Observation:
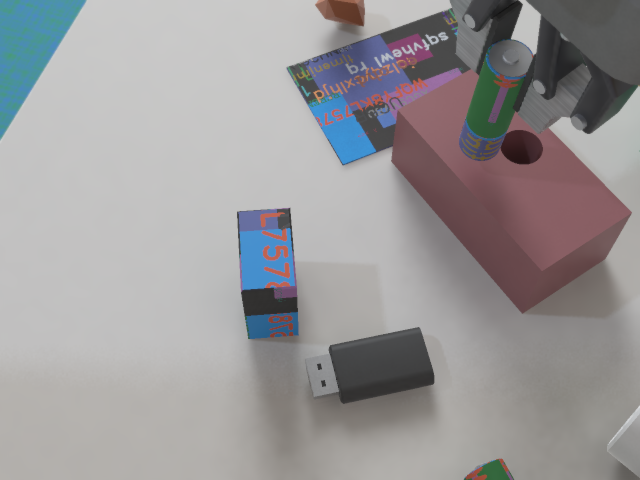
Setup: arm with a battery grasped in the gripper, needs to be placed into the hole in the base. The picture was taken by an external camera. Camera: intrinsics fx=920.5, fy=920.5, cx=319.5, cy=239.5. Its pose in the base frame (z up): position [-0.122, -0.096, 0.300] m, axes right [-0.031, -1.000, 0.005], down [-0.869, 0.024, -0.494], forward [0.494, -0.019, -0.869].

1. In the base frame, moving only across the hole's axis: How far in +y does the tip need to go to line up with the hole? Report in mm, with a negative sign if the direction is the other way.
-17
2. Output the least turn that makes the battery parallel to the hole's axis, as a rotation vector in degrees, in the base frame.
[-1, 6, 0]
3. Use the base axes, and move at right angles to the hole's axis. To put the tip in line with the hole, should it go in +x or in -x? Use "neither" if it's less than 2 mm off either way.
+x
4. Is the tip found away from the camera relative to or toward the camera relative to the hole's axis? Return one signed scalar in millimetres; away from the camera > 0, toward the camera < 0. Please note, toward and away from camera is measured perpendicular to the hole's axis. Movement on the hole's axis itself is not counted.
-10
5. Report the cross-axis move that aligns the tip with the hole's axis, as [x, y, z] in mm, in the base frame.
[4.2, -16.8, 0.0]
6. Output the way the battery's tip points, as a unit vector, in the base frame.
[0.10, 0.02, -0.99]
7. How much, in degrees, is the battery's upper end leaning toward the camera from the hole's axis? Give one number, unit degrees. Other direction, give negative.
+5
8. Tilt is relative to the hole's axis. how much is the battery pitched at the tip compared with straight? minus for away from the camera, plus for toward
-5°
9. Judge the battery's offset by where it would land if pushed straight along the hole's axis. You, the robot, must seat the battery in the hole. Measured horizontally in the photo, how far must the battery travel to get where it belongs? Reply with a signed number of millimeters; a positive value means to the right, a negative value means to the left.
+14 mm
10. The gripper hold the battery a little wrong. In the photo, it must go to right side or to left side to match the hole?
Right side
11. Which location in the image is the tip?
(479, 143)
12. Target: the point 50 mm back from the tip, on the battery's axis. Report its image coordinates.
(510, 58)
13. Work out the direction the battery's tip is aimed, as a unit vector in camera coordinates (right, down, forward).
[-0.02, 0.40, 0.92]
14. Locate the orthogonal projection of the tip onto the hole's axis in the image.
(526, 132)
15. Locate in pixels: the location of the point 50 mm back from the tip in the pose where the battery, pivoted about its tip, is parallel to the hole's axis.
(505, 44)
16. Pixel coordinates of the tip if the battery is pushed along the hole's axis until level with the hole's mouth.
(475, 157)
